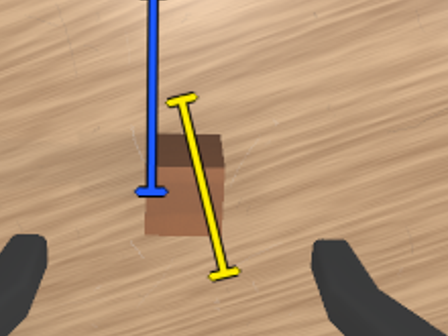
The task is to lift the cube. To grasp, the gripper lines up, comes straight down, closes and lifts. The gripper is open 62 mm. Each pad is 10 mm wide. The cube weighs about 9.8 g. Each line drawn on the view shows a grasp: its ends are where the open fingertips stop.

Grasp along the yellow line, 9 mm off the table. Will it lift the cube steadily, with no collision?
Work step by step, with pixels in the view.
Open fingertips: (181, 100) and (224, 273)
Way in: clear.
The fingers overlap it by 13 mm from their tips.
Width at the pads: 24 mm
Once gripped, the pads press on it about 10° from head-on.
Weight: about 9.8 g
Center of mass: (184, 182), 6 mm horizontally from the middle of where it's gripped
The pads can hold that.
Answer: Yes.
